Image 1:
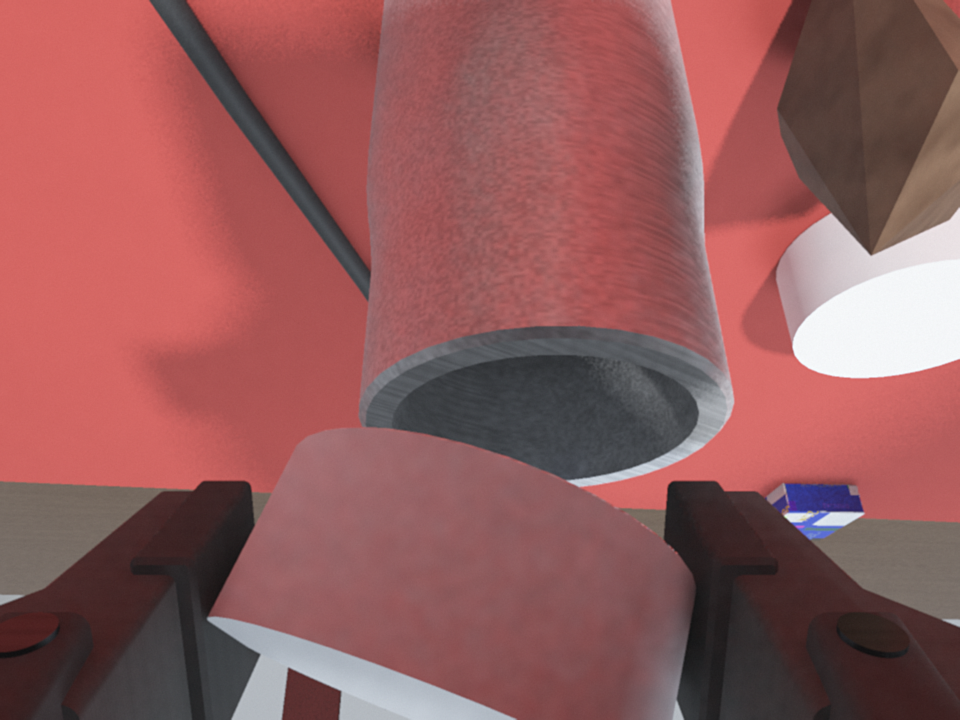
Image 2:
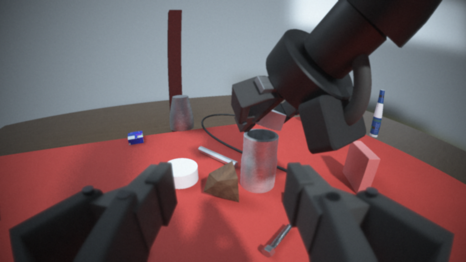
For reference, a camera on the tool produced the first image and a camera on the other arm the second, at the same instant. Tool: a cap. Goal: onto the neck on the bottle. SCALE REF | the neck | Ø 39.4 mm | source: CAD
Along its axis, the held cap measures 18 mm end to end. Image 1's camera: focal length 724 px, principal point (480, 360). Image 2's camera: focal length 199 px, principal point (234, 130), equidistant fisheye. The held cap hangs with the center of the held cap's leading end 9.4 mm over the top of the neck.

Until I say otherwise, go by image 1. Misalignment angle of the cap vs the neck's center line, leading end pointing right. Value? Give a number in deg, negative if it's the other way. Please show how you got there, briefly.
Leading end at (485, 534)
10 mm back along its center line: (453, 625)
If it were straight, that would be at (485, 631)
The difference has a component of 31.6 px left
At about 9.84 px/mm, that's 31.6 / 9.84 = 3.2 mm
Its tail end leans asin(3.2 / 10) = 19° that way, so its leading end points right
=> 19
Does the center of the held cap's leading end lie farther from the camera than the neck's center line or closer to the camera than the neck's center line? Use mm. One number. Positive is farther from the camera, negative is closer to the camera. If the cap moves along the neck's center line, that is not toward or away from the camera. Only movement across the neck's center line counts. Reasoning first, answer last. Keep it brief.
Image 1: leading end at (485, 534), neck at (543, 429)
Image 2: leading end at (262, 123), neck at (261, 134)
Let g be the gap along the axis, d the offset away from image 1's camera, and s the offset to the right in image 1
s ≈ -6.5 mm
In image 1 it looks 11.0 mm out along the axis: 0.91 g + 0.41 d + 0.02 s = 11.0
In image 2 it looks 0.6 mm across the axis (right is positive): -0.68 d - 0.73 s = 0.6
Solving: g = 9.5 mm, d = 6.1 mm
=> 6.1
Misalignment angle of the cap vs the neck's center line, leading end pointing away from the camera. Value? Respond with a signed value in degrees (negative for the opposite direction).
3
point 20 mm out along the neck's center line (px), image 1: (552, 626)
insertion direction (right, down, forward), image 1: [0.00, -0.87, 0.49]
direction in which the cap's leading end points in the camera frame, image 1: [0.32, -0.81, 0.49]
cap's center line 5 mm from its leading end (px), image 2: (264, 119)
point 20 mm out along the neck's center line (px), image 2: (262, 117)
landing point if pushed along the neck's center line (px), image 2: (262, 131)
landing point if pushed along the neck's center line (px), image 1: (485, 452)
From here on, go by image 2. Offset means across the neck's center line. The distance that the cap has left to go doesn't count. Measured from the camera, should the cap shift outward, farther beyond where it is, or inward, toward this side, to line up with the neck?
Inward
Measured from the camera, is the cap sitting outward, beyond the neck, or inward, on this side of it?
Outward
